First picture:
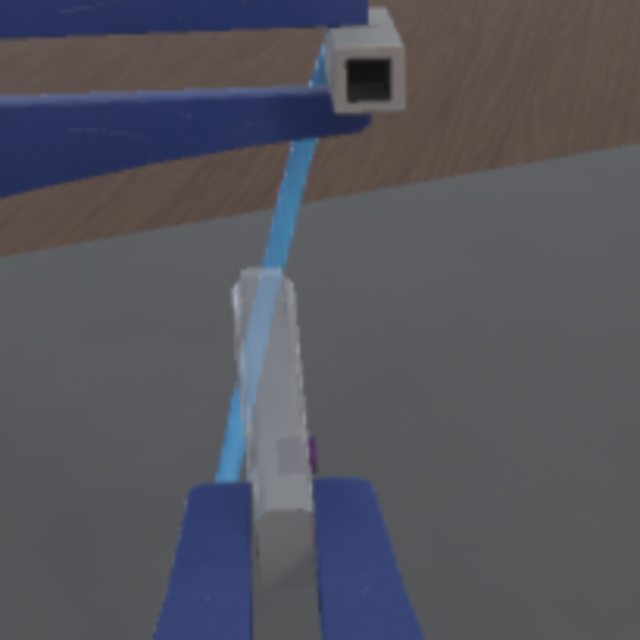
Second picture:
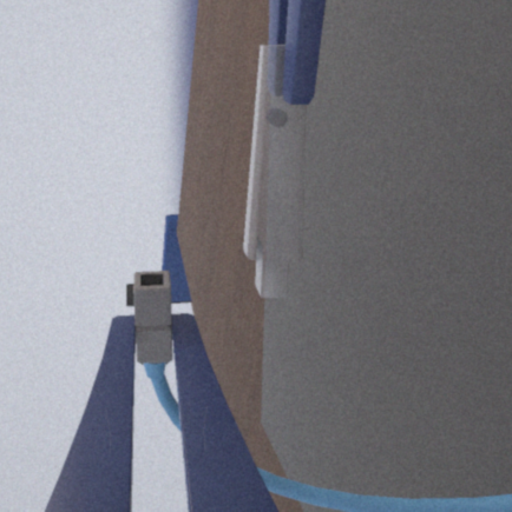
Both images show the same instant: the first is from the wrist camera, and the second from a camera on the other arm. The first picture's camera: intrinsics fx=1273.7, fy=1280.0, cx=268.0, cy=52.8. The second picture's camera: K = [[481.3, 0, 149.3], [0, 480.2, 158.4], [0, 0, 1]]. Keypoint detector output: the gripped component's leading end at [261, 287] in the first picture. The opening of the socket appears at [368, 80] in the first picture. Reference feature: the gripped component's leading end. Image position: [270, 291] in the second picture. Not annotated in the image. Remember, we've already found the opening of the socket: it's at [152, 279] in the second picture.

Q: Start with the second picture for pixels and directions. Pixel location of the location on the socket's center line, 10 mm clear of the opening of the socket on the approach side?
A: [150, 245]

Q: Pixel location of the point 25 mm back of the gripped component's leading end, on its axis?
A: [275, 189]

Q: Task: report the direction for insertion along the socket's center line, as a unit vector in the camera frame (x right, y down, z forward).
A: [0.03, 0.96, 0.27]

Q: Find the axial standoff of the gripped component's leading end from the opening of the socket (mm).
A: 5

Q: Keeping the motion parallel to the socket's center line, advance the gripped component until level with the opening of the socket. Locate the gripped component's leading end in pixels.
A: [269, 309]

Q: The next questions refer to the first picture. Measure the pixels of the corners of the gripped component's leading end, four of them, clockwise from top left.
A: [238, 268], [282, 266], [283, 305], [240, 308]

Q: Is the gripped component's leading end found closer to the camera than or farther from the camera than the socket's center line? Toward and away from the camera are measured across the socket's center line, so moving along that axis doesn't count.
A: Farther

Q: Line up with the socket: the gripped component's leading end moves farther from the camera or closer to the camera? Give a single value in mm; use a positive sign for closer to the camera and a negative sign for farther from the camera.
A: 26

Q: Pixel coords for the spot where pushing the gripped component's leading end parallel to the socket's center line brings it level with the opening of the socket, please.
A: [261, 272]

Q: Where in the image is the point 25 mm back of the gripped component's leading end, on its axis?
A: [270, 380]

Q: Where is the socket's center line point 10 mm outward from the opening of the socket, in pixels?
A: [375, 101]

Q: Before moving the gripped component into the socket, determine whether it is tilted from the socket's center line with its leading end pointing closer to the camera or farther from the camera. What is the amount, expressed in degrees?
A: 1 degree closer

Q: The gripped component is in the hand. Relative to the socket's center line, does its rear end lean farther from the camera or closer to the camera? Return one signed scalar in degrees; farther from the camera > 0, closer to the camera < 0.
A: 1
